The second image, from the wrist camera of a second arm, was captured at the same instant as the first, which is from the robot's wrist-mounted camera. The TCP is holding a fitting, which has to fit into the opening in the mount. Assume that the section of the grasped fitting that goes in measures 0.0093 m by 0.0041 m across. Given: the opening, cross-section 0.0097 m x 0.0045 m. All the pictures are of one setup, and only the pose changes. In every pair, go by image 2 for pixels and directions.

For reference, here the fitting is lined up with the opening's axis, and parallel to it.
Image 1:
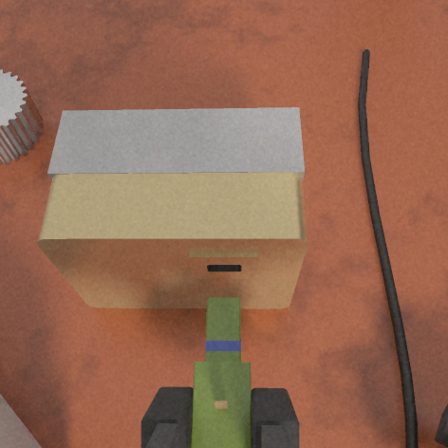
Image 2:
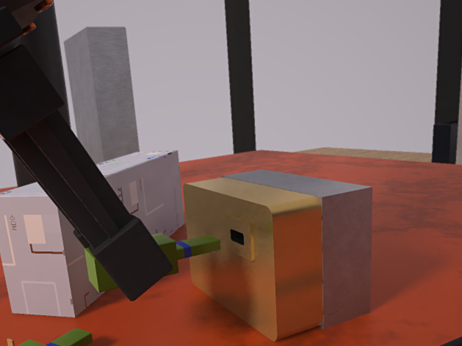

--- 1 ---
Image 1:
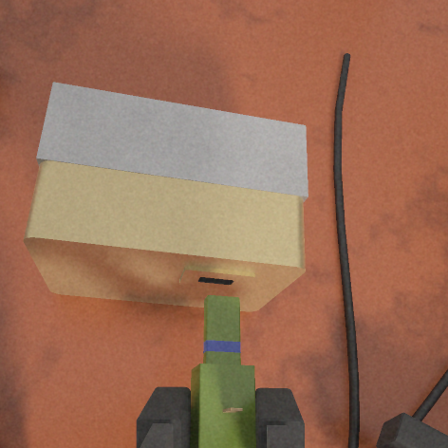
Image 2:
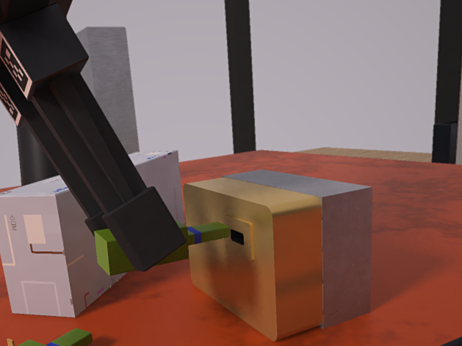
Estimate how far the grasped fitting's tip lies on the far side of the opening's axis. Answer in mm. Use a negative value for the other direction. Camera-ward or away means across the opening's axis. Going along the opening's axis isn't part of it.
-2.5
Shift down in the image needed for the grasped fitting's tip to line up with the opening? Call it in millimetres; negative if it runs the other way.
4.1
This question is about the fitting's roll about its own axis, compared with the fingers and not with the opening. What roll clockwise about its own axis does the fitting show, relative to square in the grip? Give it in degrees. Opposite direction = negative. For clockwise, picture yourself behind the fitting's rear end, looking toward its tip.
16
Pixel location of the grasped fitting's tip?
[223, 229]
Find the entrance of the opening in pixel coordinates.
[237, 237]
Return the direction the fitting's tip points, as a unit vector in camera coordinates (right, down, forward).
[0.88, -0.16, 0.44]

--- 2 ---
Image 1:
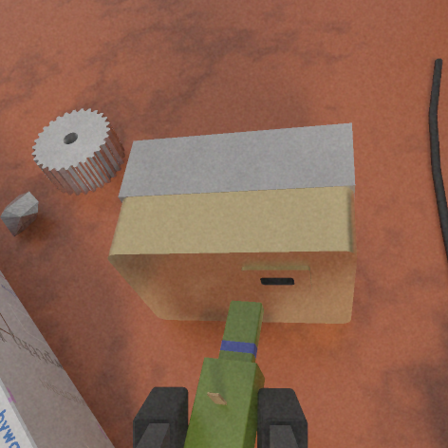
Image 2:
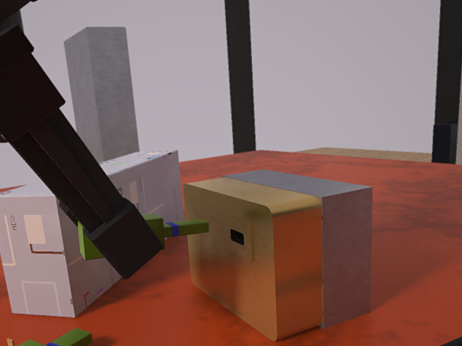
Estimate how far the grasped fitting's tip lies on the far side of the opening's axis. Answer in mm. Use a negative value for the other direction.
5.6
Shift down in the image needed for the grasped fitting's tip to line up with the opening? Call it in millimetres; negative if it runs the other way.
7.1
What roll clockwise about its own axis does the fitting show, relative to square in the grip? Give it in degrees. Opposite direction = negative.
-14
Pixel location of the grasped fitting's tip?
[204, 225]
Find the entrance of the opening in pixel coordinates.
[237, 237]
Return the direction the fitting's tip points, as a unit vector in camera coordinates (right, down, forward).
[0.93, -0.11, 0.34]

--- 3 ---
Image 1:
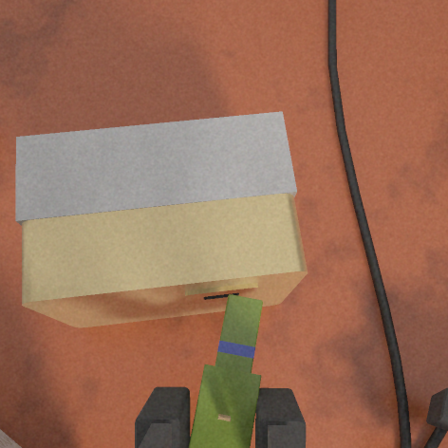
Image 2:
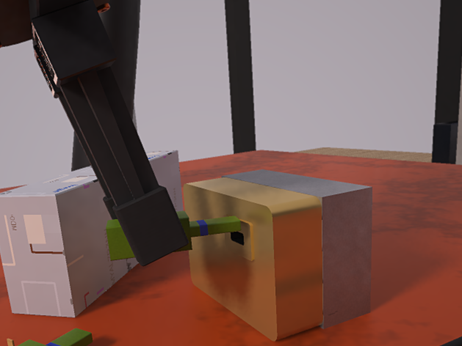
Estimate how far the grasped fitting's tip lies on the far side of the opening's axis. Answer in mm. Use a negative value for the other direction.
-8.0
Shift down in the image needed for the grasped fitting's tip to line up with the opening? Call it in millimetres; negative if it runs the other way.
5.1
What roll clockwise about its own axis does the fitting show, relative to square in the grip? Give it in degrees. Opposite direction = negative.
1
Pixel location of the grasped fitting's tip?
[238, 223]
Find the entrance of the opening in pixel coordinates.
[237, 237]
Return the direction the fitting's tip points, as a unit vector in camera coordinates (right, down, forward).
[0.98, -0.13, 0.12]

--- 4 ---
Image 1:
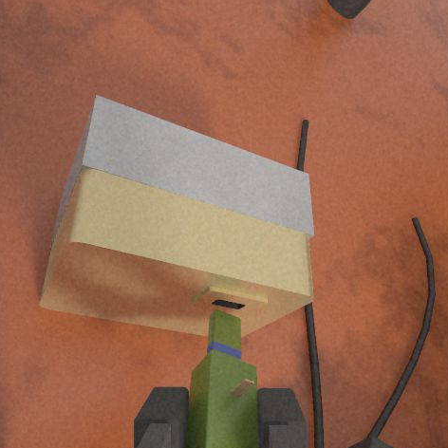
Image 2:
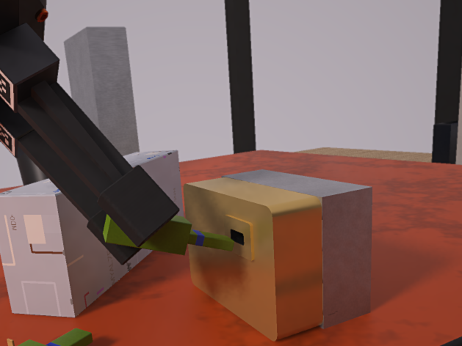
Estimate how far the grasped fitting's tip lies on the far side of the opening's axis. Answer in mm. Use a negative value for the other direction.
0.6
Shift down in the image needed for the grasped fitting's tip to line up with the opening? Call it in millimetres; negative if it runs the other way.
-1.9
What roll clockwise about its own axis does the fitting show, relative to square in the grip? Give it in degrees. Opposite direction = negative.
31
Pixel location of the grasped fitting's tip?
[229, 243]
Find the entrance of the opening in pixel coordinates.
[237, 237]
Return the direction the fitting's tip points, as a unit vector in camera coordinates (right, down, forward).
[0.94, 0.18, 0.30]

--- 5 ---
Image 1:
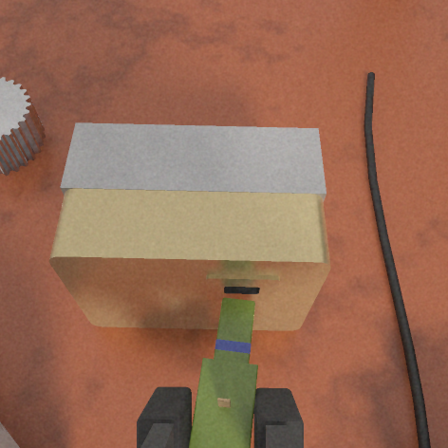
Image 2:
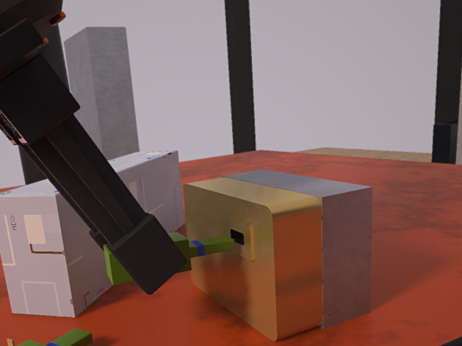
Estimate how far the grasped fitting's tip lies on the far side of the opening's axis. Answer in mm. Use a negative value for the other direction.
1.2
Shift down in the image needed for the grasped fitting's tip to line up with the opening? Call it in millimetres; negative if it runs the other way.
-1.3
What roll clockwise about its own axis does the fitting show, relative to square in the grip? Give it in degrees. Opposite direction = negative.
0
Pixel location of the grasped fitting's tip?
[230, 242]
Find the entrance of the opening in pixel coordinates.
[237, 237]
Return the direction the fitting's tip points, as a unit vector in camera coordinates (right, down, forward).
[0.94, -0.16, 0.30]
